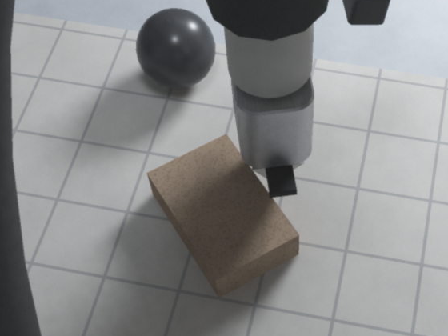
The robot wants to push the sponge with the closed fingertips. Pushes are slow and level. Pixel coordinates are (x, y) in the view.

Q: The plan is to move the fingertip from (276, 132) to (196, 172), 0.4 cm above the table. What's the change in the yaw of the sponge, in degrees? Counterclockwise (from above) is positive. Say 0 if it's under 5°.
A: 32
